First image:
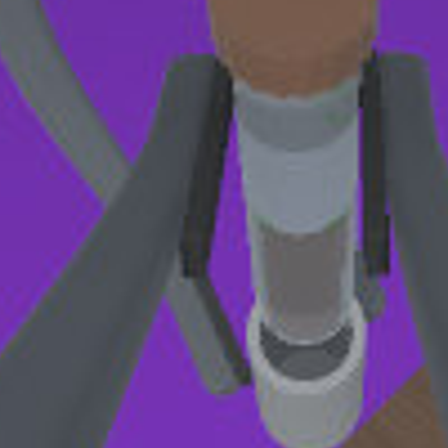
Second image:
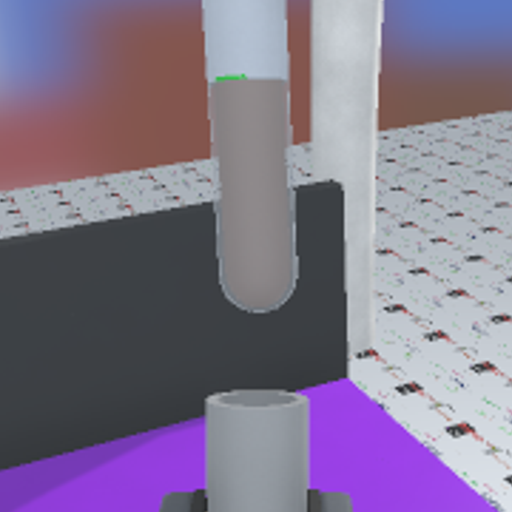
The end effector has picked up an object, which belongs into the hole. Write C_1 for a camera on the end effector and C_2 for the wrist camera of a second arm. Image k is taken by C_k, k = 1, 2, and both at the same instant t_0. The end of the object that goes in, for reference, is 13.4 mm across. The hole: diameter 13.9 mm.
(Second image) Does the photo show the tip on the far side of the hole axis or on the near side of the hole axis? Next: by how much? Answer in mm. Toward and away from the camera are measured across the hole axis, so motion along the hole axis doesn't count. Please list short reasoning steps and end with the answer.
The second image: tip at (260, 311), hole at (257, 398)
The first image: tip at (305, 311), hole at (306, 332)
Let g be the gap along the axis, d the offset away from the second image's camera, and s the offset to the right in the second image
s ≈ 0.6 mm
In the second image it looks 15.1 mm out along the axis: 0.98 g + 0.18 d = 15.1
In the first image it looks 2.7 mm out along the axis: 0.28 g - 0.88 d - 0.38 s = 2.7
Solving: g = 15.1 mm, d = 1.5 mm
Answer: 1.5 mm to the far side
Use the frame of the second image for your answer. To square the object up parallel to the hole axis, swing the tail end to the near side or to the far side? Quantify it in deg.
5 degrees to the far side
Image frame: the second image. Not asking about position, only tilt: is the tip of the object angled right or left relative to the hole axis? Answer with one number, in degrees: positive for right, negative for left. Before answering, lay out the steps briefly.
Tip at (260, 311)
30 mm back along its center line: (250, 133)
If it were straight, that would be at (259, 134)
The difference has a component of 8.8 px left
At about 5.97 px/mm, that's 8.8 / 5.97 = 1.5 mm
Its tail end leans asin(1.5 / 30) = 3° that way, so its tip points right
Answer: 3
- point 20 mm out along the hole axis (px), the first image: (303, 288)
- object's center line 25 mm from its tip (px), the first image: (302, 230)
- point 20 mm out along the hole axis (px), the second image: (256, 283)
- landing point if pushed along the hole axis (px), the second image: (260, 397)
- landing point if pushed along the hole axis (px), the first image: (307, 342)
